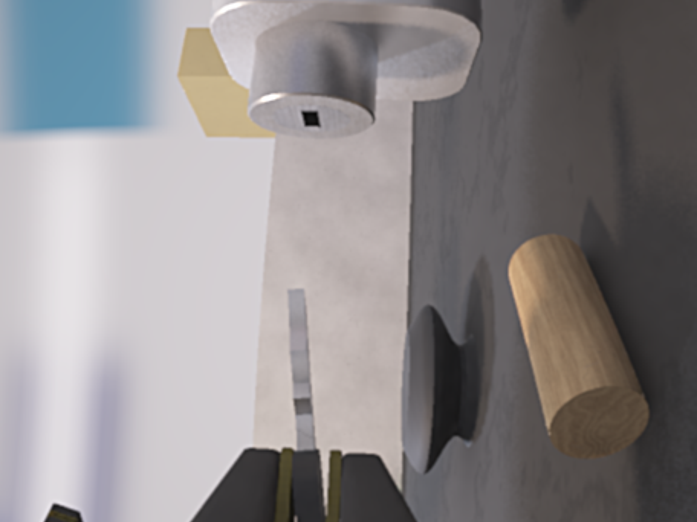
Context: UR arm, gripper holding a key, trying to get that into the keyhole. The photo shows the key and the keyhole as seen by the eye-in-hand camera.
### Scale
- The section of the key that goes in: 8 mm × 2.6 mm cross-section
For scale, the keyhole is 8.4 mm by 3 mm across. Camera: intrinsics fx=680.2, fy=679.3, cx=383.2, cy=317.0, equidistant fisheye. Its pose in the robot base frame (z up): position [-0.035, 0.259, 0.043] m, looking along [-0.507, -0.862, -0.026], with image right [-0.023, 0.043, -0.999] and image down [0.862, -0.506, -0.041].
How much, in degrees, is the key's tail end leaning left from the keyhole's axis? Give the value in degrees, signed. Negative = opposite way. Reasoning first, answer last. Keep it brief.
Leading end at [296, 290]
30 mm back along its center line: [308, 478]
If it were straight, that would be at [288, 476]
The difference has a component of 19.8 px right
At about 6.31 px/mm, that's 19.8 / 6.31 = 3.1 mm
Its tail end leans asin(3.1 / 30) = 6° that way, so its leading end points left
So: -6
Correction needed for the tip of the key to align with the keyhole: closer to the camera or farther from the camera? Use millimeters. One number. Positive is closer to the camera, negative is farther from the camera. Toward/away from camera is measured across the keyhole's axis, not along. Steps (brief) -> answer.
Leading end at [296, 290], keyhole at [311, 118]
Gap along the axis ≈ 31.8 mm
Pushed straight in, it lands at [308, 104]
Its miss has a component of 13.8 px closer to the camera
Scale that way ≈ 2.01 px/mm
Offset = 13.8 / 2.01 = 6.9 mm
So: -6.9
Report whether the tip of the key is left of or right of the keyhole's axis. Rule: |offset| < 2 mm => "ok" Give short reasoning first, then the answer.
Leading end at [296, 290], keyhole at [311, 118]
Gap along the axis ≈ 31.8 mm
Pushed straight in, it lands at [308, 104]
Its miss has a component of 4.1 px left
Scale that way ≈ 5.73 px/mm
Offset = 4.1 / 5.73 = 0.7 mm
So: ok
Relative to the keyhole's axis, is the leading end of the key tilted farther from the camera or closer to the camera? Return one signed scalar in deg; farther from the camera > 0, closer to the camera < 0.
+8
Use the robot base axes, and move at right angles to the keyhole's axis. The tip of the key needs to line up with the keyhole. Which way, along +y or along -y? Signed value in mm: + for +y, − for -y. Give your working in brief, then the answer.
Move right ≈ 0.7 mm, along [-0.05, -0.09, -0.99]
Move farther from the camera ≈ 6.8 mm, along [-0.45, -0.89, 0.10]
y: 0.7 × -0.09 + 6.8 × -0.89 = -6.1 mm
So: -6.1
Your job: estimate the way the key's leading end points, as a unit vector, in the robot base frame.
[-0.94, 0.33, 0.12]
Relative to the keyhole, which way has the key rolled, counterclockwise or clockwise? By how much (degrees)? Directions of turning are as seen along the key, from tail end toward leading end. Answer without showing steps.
Clockwise, 2 deg
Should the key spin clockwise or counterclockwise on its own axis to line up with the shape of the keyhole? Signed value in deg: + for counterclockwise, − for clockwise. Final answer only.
+2
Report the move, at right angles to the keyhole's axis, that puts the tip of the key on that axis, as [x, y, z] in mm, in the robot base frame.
[-3.1, -6.1, 0.0]
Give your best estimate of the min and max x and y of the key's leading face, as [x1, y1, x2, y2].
[287, 288, 304, 292]
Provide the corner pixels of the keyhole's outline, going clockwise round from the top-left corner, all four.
[300, 110], [318, 110], [320, 126], [304, 126]
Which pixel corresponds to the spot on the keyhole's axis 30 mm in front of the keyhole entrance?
[300, 284]
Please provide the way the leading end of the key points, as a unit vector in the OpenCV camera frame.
[-0.08, -0.98, 0.19]
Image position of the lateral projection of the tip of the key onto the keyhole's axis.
[300, 294]
